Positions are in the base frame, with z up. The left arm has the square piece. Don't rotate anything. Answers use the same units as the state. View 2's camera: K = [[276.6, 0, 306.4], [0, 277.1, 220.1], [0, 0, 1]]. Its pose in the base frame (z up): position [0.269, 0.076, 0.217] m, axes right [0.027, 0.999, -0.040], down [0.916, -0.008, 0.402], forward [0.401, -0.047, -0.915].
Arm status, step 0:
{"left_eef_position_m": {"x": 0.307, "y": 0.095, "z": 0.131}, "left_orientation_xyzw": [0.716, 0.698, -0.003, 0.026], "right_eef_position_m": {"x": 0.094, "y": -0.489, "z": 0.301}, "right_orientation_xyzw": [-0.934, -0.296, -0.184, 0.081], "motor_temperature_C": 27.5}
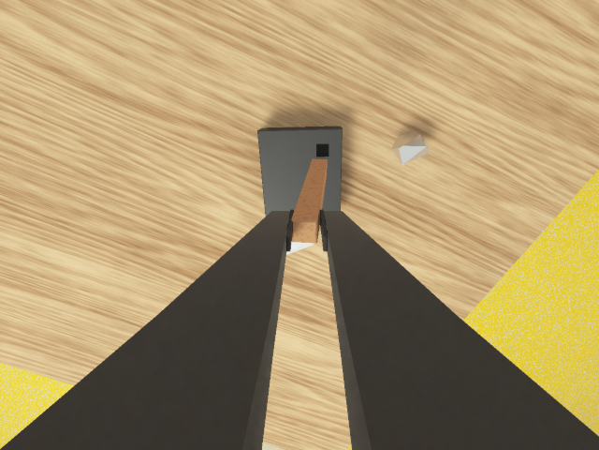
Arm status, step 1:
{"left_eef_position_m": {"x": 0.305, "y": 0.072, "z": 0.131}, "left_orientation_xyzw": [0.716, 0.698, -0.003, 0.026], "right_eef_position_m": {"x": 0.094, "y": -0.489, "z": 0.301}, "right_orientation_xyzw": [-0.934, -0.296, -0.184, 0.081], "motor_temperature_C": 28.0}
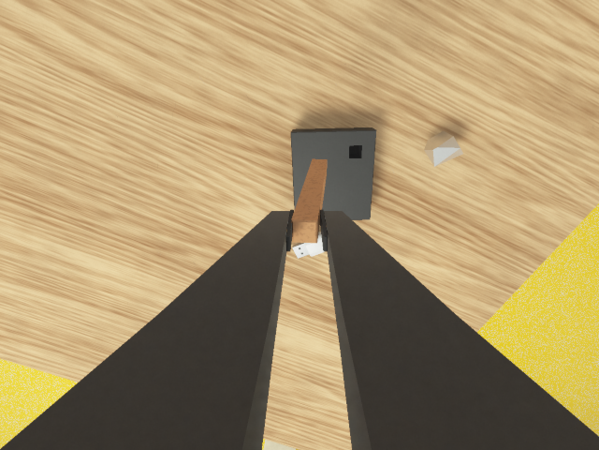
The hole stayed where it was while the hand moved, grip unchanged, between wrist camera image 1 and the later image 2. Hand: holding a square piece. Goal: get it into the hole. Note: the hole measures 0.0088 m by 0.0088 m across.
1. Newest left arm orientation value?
[0.716, 0.698, -0.003, 0.026]
